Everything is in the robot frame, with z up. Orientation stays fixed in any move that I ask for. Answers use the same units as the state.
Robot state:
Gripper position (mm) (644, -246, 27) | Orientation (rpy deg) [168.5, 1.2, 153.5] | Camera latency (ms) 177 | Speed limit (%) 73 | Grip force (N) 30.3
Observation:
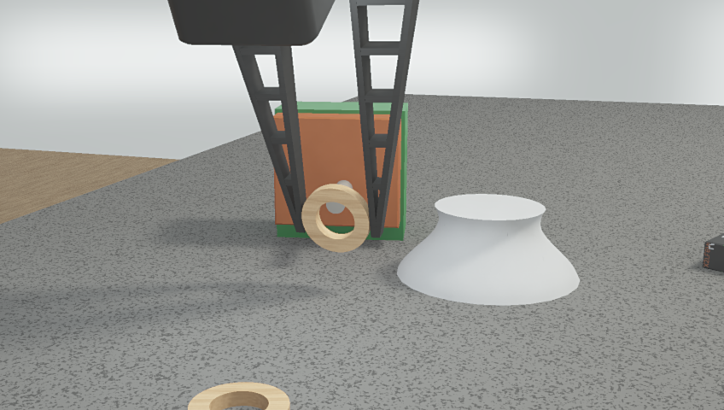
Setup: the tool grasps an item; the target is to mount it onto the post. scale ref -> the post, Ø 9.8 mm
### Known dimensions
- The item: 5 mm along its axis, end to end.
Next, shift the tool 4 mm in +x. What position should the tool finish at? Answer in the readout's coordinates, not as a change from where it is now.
(648, -246, 27)

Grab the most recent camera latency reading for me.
177 ms
